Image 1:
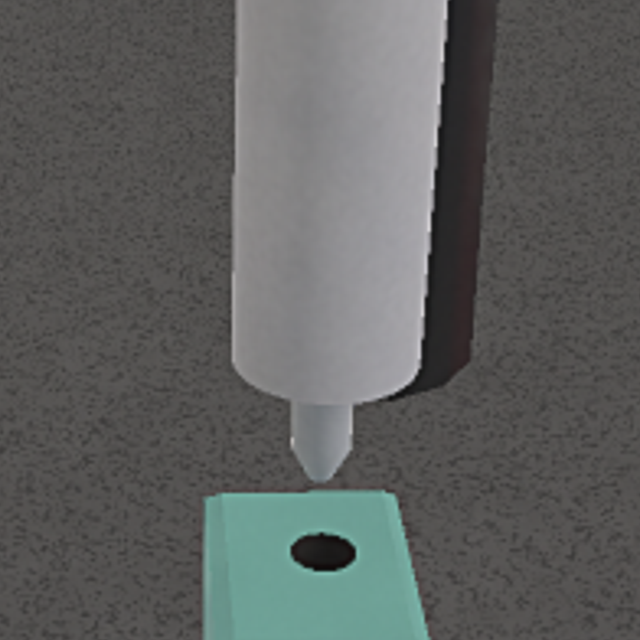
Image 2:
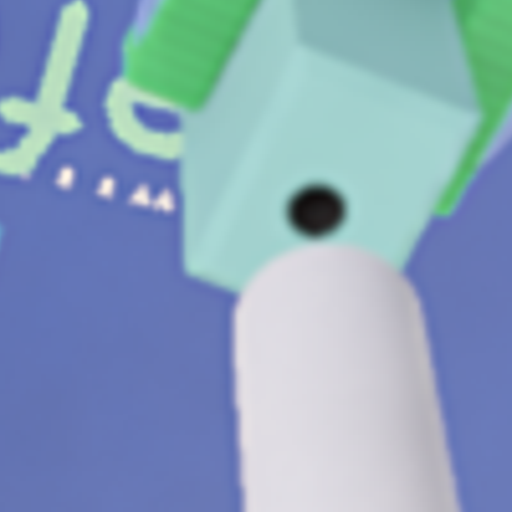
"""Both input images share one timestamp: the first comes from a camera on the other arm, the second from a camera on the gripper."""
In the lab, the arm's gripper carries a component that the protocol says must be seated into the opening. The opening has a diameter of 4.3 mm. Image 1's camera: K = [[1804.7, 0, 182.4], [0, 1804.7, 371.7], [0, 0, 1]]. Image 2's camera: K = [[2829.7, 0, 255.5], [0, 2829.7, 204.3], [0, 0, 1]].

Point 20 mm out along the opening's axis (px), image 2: x=335, y=360
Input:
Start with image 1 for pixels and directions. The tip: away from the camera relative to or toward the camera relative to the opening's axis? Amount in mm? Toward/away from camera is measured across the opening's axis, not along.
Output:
Away, 0.9 mm
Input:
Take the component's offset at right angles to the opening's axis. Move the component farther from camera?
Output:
No
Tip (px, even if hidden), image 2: x=319, y=262
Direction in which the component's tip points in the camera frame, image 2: [-0.04, -0.45, 0.89]
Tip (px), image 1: x=319, y=475
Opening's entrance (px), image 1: x=323, y=552
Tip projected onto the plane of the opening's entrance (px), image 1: x=316, y=543
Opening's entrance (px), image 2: x=316, y=211
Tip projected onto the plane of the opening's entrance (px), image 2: x=315, y=224
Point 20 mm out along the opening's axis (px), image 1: x=336, y=278
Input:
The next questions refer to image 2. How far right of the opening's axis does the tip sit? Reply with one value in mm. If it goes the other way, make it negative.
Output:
-0.2
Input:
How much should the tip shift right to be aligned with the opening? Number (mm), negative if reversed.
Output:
+0.2
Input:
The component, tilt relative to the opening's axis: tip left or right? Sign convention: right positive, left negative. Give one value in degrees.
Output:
0.0
